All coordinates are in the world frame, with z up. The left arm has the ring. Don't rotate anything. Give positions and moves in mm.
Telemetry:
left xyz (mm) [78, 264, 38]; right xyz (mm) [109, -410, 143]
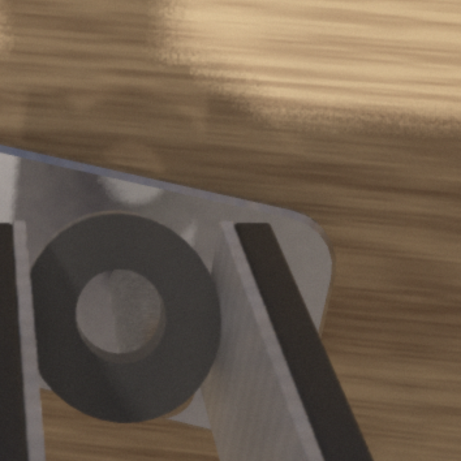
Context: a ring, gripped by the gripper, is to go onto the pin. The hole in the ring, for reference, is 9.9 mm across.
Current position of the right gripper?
[109, -410, 143]
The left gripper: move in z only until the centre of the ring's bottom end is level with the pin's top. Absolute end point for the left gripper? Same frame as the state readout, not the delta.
[78, 264, 35]
